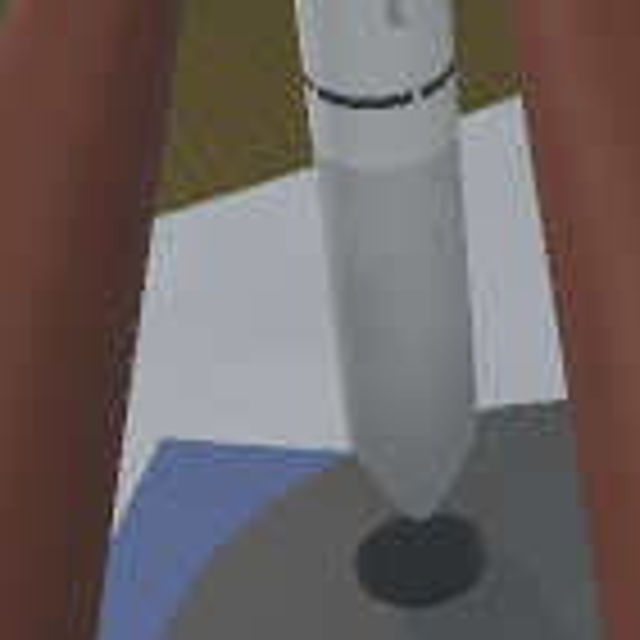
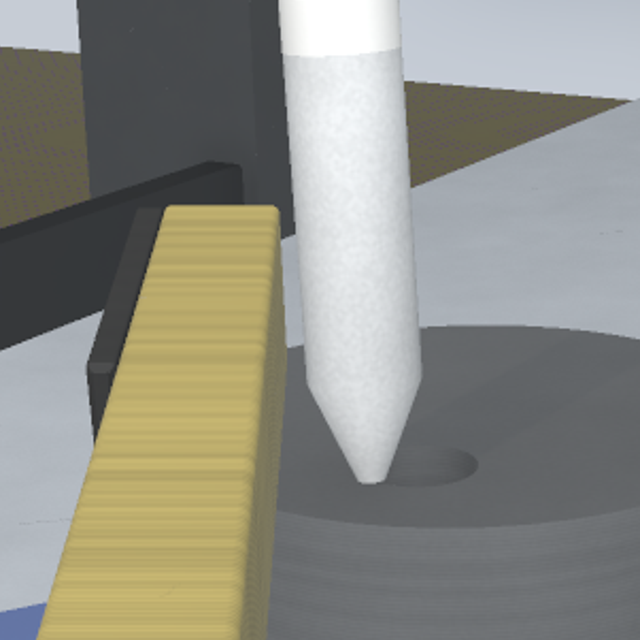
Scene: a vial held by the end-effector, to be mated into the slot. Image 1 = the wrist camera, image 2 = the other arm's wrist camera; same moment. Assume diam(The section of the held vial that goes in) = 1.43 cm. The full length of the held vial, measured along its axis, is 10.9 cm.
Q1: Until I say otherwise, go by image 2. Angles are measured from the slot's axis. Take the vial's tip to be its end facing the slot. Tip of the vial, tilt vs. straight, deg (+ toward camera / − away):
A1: 4°

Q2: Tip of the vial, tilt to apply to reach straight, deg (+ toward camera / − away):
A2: -4°

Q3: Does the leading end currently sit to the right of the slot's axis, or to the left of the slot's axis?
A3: Left

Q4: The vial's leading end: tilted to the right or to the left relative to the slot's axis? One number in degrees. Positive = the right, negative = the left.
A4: +2

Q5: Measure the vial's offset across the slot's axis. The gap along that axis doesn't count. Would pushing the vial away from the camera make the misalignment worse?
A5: No

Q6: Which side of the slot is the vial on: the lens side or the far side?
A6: the lens side
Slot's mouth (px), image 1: (421, 558)
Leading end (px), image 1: (419, 508)
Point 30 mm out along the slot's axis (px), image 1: (383, 362)
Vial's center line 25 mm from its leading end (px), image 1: (405, 348)
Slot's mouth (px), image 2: (420, 465)
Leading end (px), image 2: (371, 478)
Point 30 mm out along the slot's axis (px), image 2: (413, 238)
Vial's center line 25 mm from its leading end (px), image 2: (358, 283)
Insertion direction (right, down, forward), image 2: [0.02, 0.96, 0.26]
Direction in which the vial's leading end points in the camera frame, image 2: [0.05, 0.98, 0.20]
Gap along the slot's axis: 0.3 mm
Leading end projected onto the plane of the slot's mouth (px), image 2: (371, 480)
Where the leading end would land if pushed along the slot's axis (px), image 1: (420, 510)
